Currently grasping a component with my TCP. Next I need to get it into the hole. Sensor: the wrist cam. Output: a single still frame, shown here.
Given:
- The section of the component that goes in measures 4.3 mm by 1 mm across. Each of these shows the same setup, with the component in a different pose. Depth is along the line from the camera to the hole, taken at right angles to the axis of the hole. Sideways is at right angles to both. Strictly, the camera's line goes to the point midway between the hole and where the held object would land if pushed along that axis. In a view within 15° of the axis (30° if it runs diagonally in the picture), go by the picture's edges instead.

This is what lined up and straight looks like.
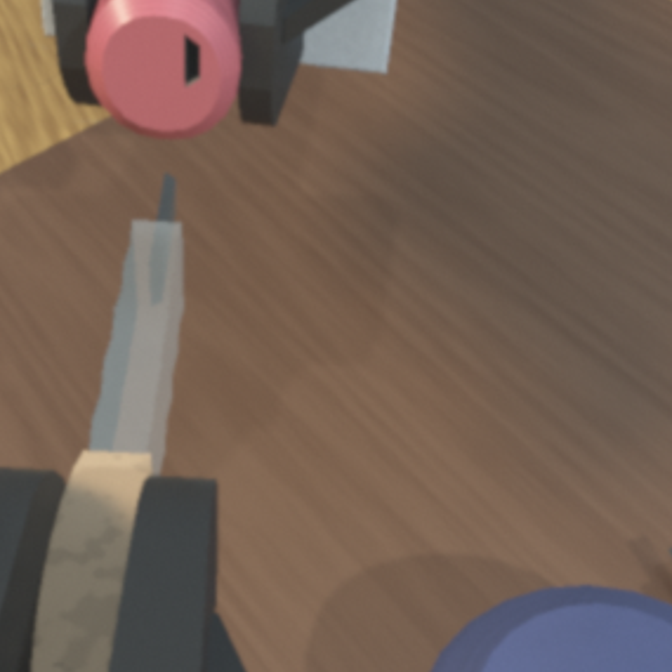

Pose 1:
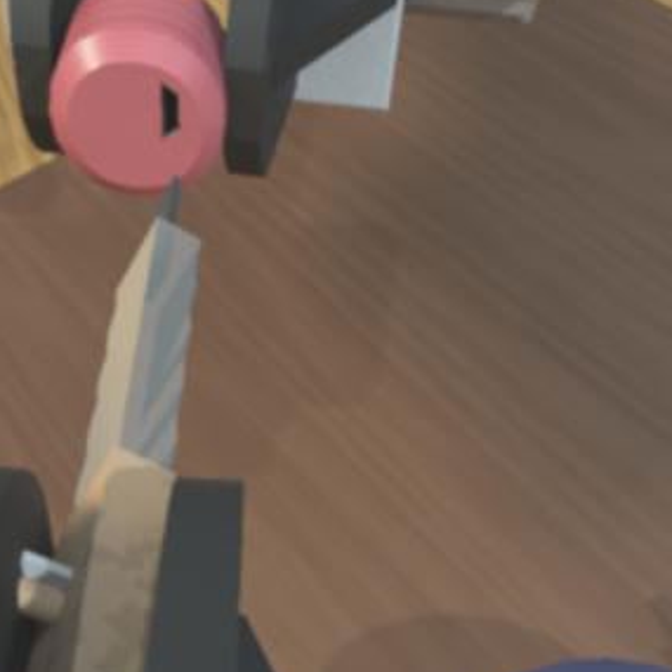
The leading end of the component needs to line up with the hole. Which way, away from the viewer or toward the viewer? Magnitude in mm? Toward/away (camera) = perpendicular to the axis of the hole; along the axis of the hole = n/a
2.9 mm toward
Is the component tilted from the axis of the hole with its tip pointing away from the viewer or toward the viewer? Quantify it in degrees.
0°
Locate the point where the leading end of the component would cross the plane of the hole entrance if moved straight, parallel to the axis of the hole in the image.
(177, 144)

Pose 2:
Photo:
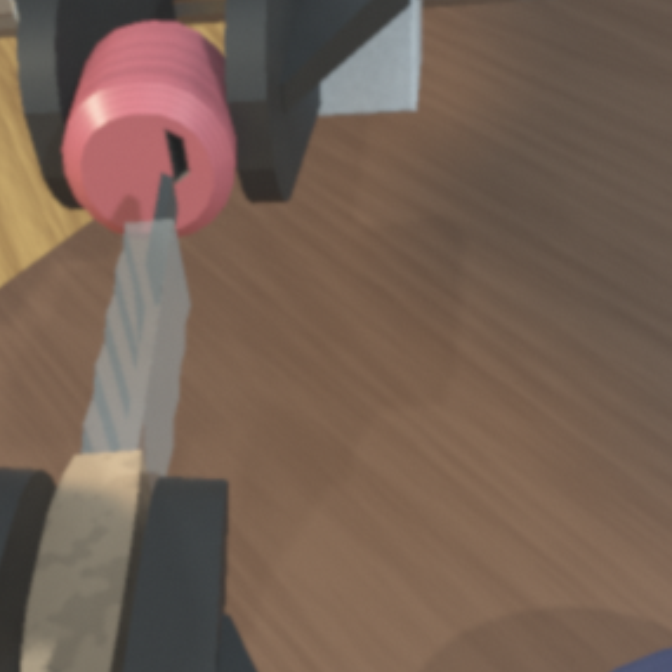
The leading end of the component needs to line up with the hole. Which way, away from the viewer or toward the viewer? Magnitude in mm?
0.2 mm away
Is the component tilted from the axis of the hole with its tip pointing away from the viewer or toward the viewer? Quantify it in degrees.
0°
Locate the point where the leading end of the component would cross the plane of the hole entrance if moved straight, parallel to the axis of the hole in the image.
(176, 154)

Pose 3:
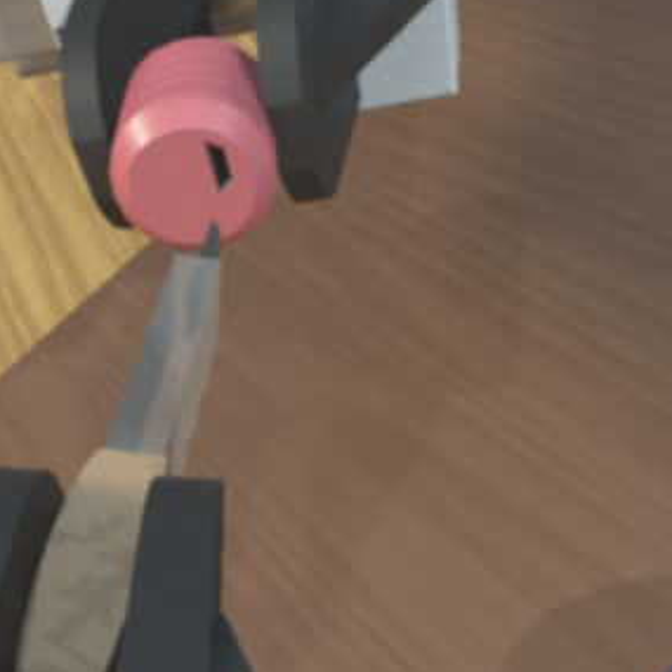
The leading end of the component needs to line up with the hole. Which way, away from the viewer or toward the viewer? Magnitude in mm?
2.5 mm toward
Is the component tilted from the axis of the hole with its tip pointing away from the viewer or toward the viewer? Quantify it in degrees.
5° away
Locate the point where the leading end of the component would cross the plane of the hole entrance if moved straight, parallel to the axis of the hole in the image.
(220, 190)

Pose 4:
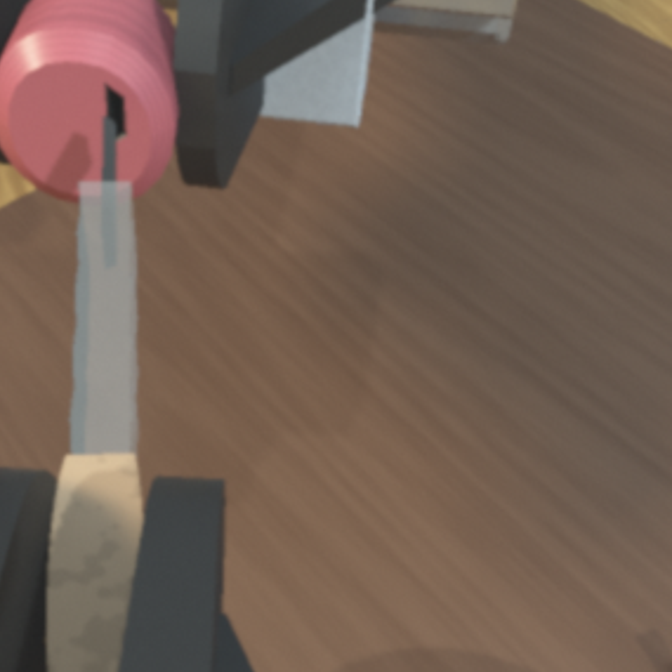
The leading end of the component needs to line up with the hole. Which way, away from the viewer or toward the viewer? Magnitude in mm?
0.1 mm away
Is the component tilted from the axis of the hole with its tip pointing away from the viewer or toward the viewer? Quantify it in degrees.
7° toward
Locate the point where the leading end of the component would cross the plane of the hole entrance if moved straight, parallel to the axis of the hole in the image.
(116, 115)
